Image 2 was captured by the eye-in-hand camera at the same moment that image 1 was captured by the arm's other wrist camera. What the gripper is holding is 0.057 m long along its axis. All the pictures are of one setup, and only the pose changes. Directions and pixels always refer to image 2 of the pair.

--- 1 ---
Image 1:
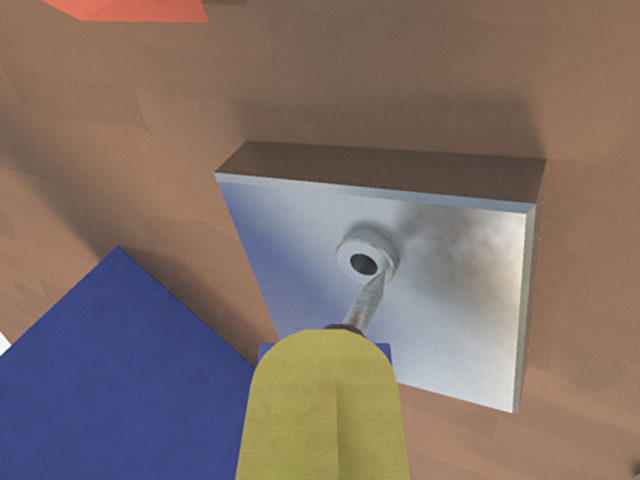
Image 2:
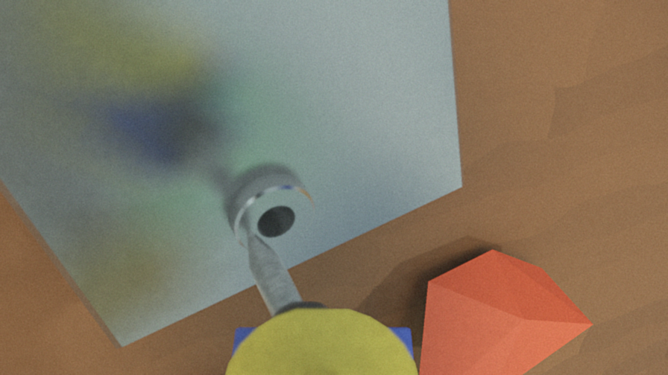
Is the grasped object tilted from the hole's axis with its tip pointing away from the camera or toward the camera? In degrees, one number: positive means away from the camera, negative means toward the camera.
-2
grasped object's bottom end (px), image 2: (248, 231)
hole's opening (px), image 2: (276, 221)
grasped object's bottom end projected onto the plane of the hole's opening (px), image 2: (248, 230)
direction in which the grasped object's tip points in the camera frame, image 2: [-0.41, -0.61, 0.68]

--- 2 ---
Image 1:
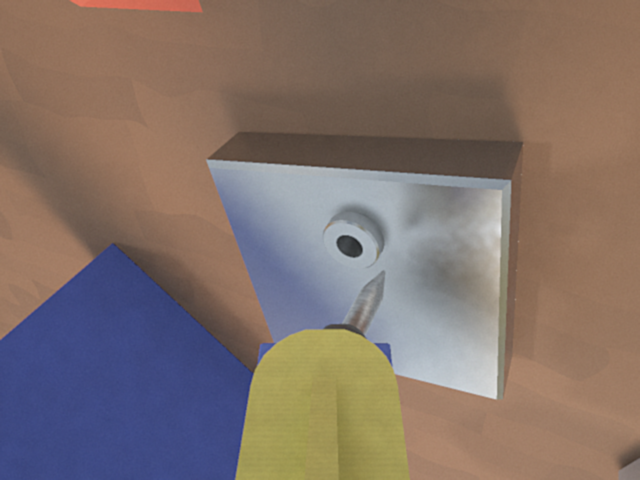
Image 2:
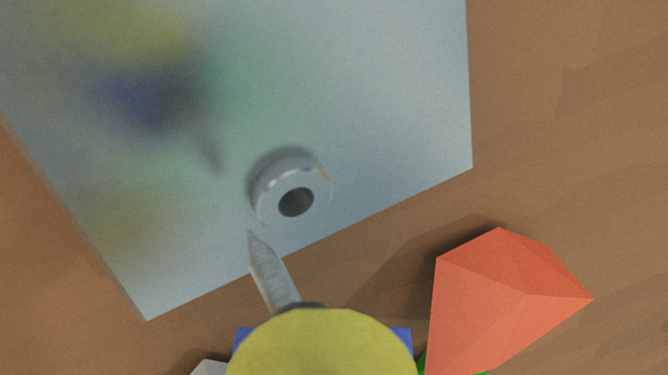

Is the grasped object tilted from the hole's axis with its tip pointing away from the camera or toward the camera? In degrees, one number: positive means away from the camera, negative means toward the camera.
0

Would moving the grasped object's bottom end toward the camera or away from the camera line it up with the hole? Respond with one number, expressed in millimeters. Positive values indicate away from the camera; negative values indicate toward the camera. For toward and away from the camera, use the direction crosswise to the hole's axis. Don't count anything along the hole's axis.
3
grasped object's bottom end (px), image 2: (248, 231)
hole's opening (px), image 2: (296, 202)
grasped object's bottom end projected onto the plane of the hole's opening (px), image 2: (241, 216)
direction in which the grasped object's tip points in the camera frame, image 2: [-0.41, -0.61, 0.68]

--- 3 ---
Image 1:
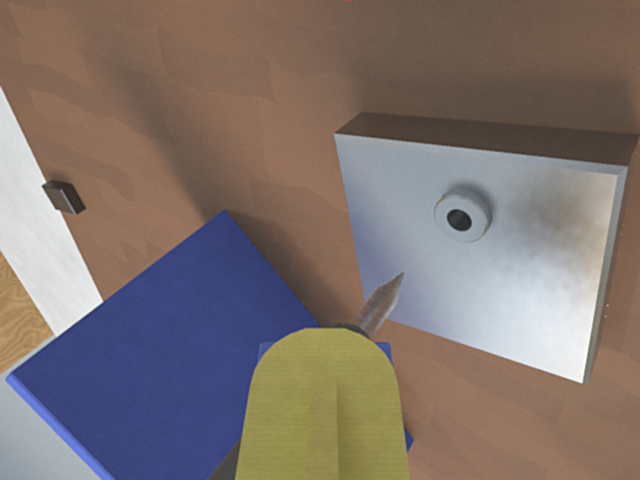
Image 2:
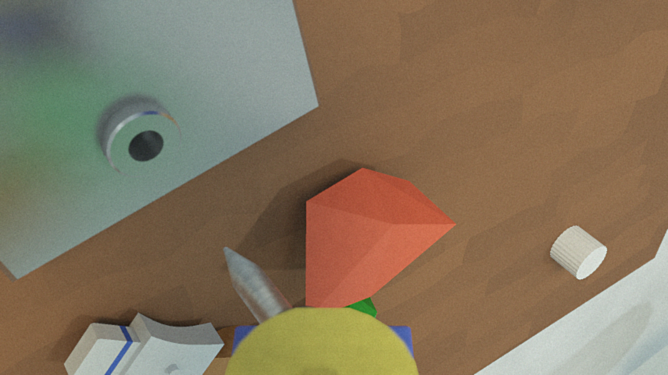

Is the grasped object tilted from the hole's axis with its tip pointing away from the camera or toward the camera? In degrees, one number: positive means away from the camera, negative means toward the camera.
2

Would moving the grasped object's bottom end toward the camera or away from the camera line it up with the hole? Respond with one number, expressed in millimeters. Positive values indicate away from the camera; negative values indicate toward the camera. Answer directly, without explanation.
-4
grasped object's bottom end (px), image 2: (225, 248)
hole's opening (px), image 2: (146, 146)
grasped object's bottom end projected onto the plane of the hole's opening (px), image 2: (159, 158)
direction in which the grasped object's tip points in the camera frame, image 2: [-0.55, -0.52, 0.66]
